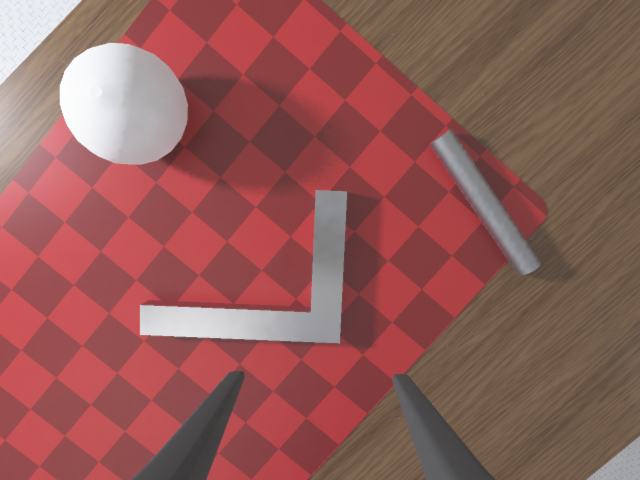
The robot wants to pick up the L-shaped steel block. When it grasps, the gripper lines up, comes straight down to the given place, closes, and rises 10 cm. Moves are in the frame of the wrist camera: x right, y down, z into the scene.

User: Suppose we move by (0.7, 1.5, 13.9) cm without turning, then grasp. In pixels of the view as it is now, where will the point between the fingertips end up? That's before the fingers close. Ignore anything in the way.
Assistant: (328, 331)

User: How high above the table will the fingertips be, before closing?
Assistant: 0.6 cm

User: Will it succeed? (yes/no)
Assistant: no
